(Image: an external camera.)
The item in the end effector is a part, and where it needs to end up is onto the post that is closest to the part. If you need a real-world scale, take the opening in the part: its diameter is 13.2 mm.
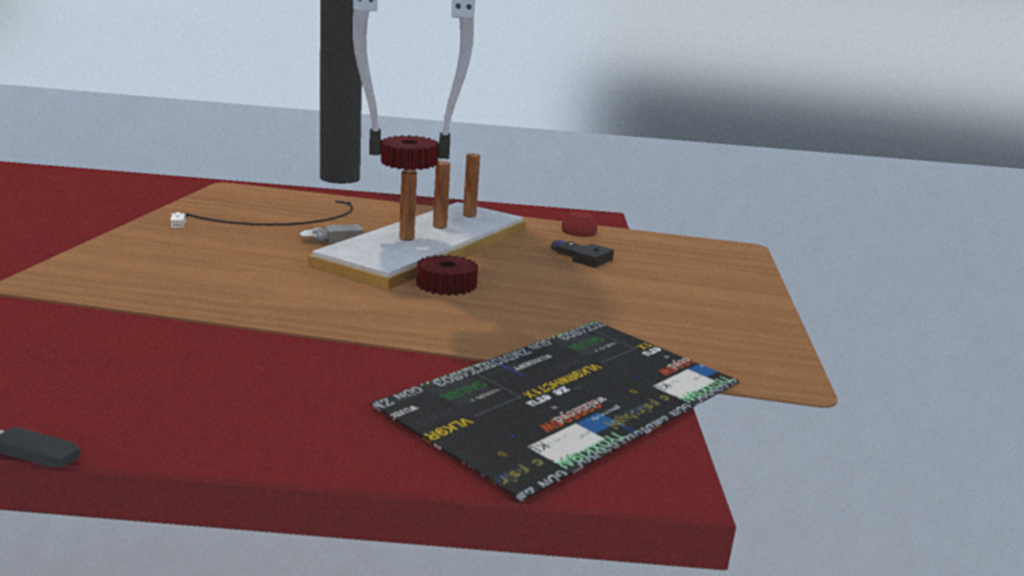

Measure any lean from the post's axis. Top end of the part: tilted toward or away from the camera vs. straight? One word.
toward
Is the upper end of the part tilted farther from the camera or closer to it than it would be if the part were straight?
closer
